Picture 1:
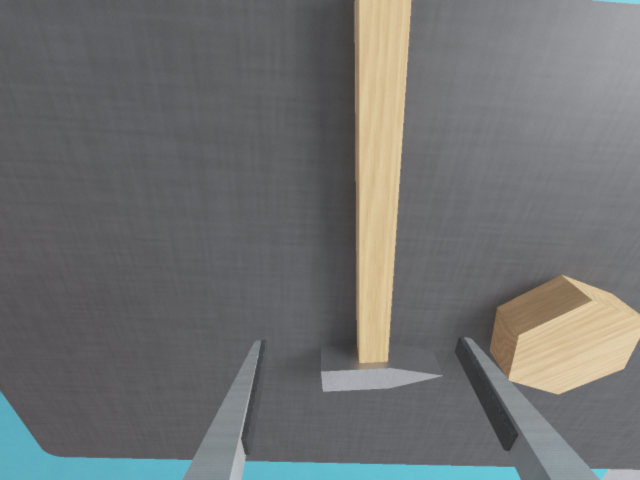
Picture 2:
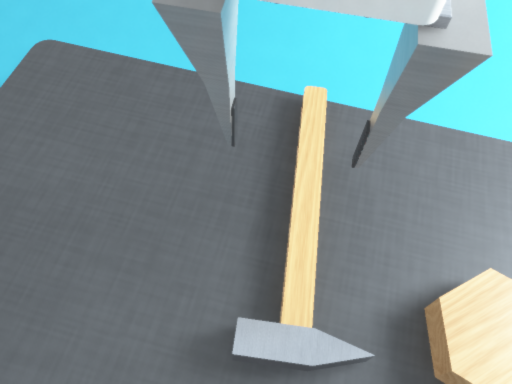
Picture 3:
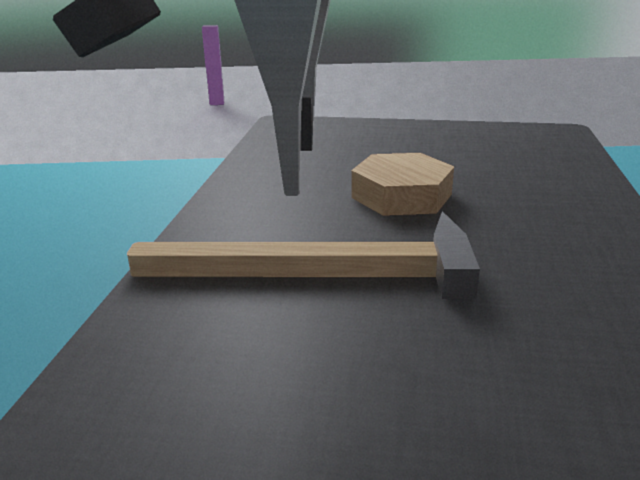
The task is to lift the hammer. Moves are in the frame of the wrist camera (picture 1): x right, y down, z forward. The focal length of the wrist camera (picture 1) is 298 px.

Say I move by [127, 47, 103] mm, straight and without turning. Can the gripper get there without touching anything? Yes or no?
No

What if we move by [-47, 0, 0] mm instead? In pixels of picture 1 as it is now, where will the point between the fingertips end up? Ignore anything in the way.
[238, 345]

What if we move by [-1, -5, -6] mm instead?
[361, 337]

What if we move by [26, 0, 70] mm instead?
[387, 304]

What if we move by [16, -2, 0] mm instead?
[405, 338]

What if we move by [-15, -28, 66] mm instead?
[321, 259]

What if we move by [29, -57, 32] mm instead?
[412, 206]

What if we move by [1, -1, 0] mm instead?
[363, 343]

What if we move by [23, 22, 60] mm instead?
[386, 346]
